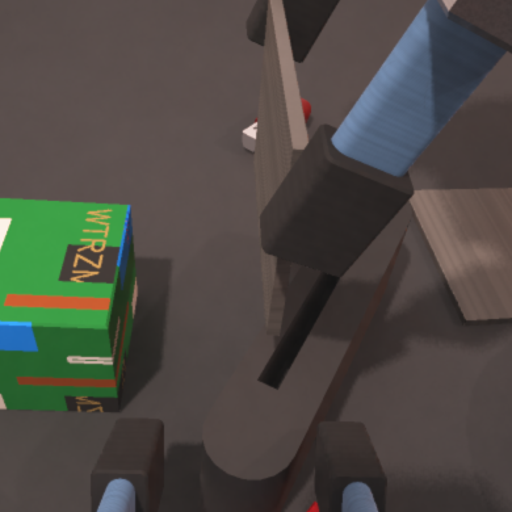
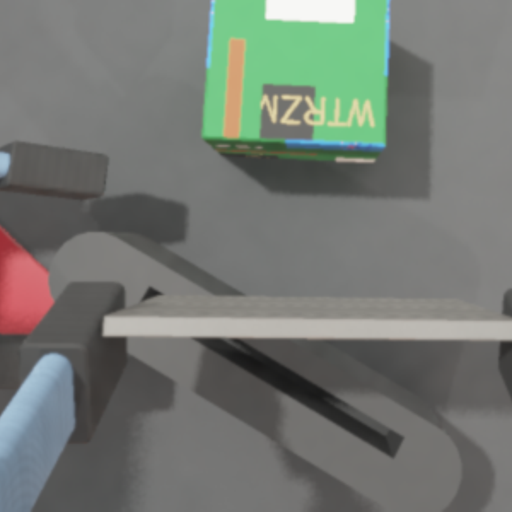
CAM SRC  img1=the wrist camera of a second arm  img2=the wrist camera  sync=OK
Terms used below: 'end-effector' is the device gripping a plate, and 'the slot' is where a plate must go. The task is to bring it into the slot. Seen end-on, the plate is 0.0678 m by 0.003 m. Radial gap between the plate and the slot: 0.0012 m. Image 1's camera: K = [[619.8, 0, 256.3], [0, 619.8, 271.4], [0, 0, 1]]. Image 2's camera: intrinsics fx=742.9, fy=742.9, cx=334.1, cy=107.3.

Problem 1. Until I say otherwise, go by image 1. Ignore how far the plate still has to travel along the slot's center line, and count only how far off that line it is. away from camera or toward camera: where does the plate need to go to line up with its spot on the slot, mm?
toward camera, 5.4 mm
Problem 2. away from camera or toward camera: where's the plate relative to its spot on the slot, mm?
away from camera, 5.4 mm
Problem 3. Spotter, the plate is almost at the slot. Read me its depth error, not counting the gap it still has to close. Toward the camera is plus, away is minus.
-5.4 mm
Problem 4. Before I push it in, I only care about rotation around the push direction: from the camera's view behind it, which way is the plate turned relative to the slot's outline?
Counterclockwise
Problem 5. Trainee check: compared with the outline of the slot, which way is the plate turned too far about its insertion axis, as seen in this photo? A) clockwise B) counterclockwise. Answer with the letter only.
B
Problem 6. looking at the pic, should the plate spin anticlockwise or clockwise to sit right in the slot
clockwise
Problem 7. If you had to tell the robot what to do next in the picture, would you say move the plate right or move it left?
I'd say move it right.
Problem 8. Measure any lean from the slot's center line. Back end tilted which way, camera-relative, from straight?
Away from the camera.
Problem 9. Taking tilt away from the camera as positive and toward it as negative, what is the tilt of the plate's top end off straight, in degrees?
+2°
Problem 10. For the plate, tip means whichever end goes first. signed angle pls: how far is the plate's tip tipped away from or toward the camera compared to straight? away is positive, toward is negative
-2°
